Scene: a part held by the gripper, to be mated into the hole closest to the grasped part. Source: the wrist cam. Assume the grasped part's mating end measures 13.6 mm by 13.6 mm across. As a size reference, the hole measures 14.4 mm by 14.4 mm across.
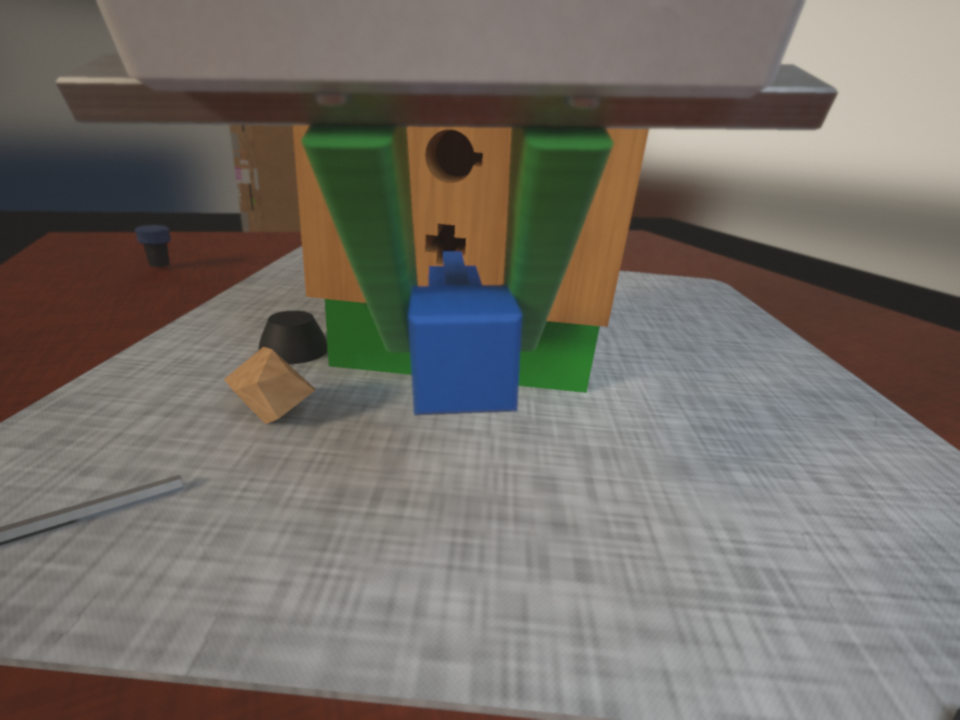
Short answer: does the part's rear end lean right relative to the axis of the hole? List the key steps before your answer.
Leading end at (452, 274)
50 mm back along its center line: (461, 337)
If it were straight, that would be at (423, 341)
The difference has a component of 38.1 px right
At about 4.95 px/mm, that's 38.1 / 4.95 = 7.7 mm
Its rear end leans asin(7.7 / 50) = 9° that way, so its leading end points left
Answer: Yes
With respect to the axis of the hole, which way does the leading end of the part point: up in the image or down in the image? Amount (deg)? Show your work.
Leading end at (452, 274)
50 mm back along its center line: (461, 337)
If it were straight, that would be at (423, 341)
The difference has a component of 4.1 px up in the image
At about 4.59 px/mm, that's 4.1 / 4.59 = 0.9 mm
Its rear end leans asin(0.9 / 50) = 1° that way, so its leading end points down in the image
Answer: Down, 1°
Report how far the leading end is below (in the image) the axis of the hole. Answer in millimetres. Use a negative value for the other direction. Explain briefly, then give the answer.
Leading end at (452, 274), hole at (445, 245)
Gap along the axis ≈ 33.3 mm
Pushed straight in, it lands at (463, 248)
Its miss has a component of 3.5 px down in the image
Scale that way ≈ 2.84 px/mm
Offset = 3.5 / 2.84 = 1.2 mm
Answer: 1.2
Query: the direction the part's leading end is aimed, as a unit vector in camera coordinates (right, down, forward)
[-0.09, -0.42, 0.91]
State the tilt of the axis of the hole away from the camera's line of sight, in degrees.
15°
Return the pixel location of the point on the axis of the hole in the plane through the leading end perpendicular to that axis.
(430, 269)
